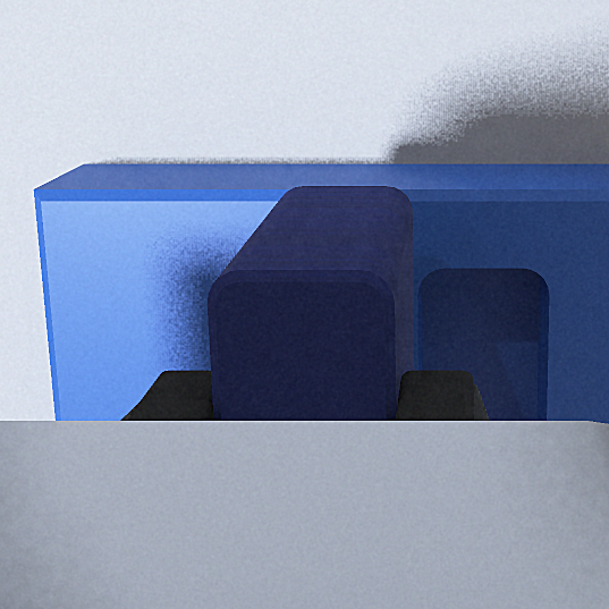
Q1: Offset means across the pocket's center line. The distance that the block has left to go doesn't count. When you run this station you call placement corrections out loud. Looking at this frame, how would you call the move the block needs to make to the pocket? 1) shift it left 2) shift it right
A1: 2
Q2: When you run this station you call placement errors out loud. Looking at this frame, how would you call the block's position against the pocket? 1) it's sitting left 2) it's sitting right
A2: 1
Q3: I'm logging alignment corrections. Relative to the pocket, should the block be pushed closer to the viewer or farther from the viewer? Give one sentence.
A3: It should be pushed farther from the viewer.
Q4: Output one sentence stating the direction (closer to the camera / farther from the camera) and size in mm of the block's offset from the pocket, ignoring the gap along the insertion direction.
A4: The block is 13 mm closer to the camera.
